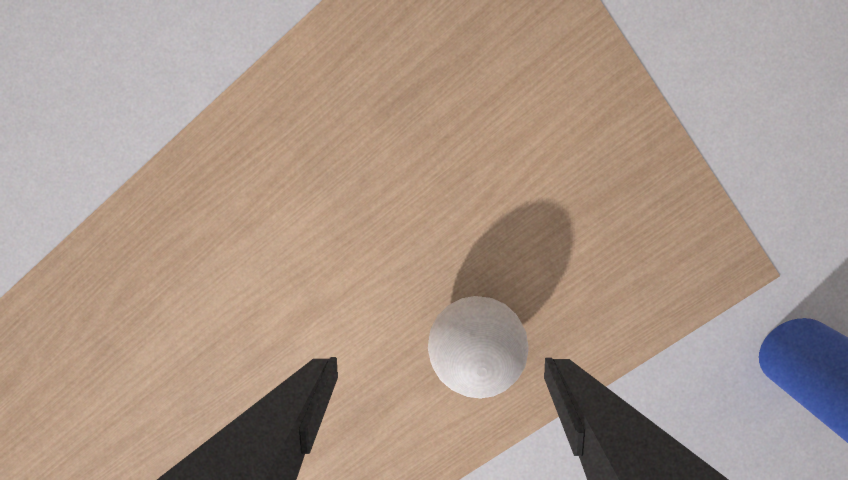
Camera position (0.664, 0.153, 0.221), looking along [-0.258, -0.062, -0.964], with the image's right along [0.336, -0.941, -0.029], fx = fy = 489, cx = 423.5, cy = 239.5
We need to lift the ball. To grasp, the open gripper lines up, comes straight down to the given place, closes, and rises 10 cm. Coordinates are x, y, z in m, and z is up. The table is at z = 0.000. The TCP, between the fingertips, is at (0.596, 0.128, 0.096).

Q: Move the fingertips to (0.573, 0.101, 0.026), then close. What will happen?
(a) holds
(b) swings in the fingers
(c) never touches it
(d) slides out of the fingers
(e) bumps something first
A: a

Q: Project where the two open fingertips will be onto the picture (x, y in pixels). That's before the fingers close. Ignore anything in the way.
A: (412, 348) and (547, 348)

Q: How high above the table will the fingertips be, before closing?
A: 0.026 m
